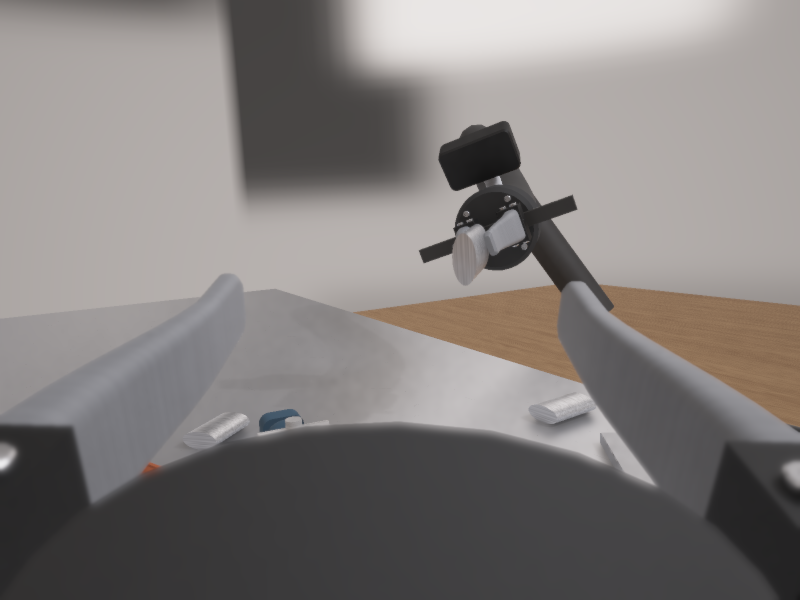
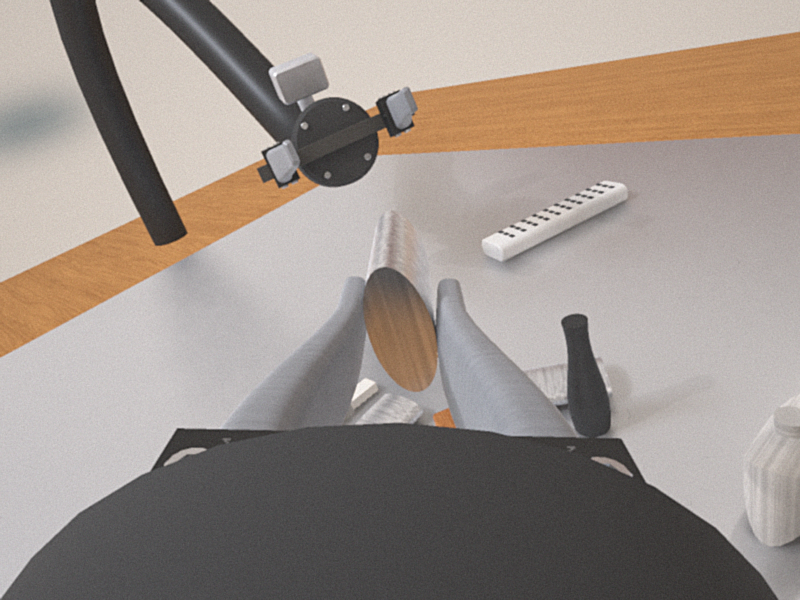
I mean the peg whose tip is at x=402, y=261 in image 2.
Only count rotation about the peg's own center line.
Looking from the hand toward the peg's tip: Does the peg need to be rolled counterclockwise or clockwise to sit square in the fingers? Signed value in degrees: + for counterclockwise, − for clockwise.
-17
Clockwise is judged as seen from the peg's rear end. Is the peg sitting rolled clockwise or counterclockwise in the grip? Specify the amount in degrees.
17° counterclockwise
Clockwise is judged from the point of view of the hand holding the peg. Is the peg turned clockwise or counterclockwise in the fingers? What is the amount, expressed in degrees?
17° counterclockwise
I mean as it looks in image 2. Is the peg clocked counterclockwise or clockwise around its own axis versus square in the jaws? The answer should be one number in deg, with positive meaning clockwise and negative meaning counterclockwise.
-17
